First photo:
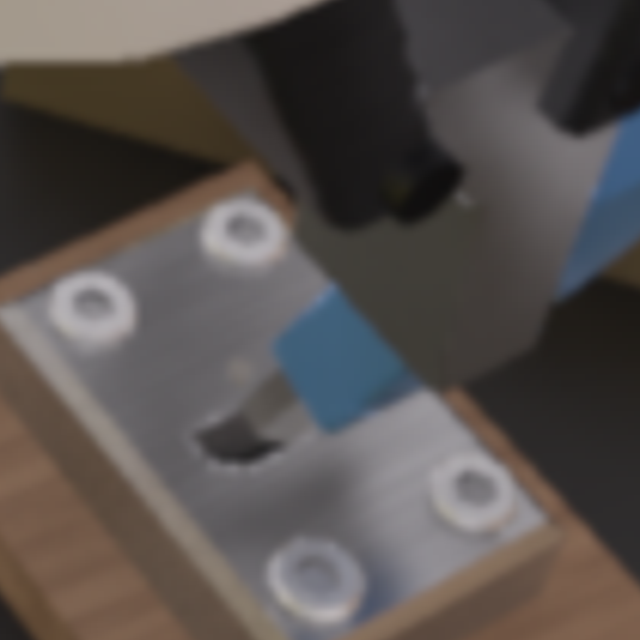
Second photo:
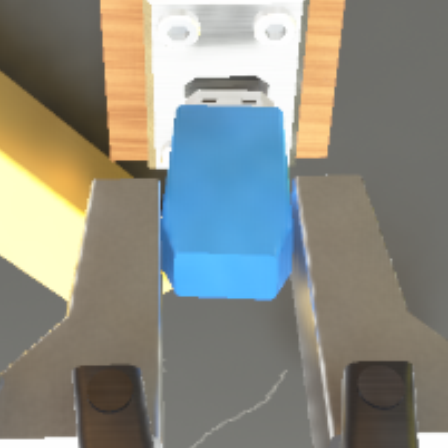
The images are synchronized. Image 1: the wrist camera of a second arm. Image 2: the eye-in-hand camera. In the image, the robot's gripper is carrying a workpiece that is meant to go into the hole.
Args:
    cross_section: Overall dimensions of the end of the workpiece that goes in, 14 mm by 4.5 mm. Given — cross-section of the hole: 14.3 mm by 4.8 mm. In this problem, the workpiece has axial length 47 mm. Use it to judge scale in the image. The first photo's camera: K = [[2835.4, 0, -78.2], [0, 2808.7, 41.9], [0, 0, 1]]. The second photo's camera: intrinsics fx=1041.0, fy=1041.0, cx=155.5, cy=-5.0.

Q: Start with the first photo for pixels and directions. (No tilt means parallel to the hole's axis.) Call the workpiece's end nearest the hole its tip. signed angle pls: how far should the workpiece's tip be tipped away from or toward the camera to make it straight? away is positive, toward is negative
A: -8.3°
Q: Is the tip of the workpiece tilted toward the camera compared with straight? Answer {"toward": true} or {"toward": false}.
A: {"toward": false}
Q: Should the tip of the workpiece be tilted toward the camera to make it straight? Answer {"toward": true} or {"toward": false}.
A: {"toward": true}
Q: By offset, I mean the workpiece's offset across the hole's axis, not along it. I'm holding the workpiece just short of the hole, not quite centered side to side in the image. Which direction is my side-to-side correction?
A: Leftward.
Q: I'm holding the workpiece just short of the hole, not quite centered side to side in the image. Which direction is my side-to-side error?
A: Rightward.
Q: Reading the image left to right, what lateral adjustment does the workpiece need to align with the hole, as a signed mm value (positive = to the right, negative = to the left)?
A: -3 mm
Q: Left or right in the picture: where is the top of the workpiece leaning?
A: Right
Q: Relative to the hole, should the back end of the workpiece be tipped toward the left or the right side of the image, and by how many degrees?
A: Toward the left side, 16.8 degrees
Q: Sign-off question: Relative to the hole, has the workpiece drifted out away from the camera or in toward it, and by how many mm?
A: In toward the camera, 2 mm
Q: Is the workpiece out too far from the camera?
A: No
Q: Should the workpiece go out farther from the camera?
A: Yes
